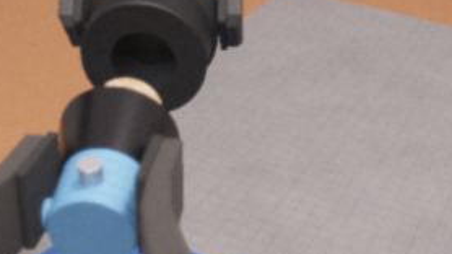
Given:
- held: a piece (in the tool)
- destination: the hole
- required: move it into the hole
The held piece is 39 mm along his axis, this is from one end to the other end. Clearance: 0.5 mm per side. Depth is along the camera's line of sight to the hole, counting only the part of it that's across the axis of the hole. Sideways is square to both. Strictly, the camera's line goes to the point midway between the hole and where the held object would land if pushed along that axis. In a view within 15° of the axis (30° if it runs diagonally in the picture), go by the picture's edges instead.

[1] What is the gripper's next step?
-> It's lined up and straight, so guide it straight in.
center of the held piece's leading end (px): (129, 106)
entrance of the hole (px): (143, 61)
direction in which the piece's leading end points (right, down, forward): [0.02, -0.64, 0.76]
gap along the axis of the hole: 18.8 mm
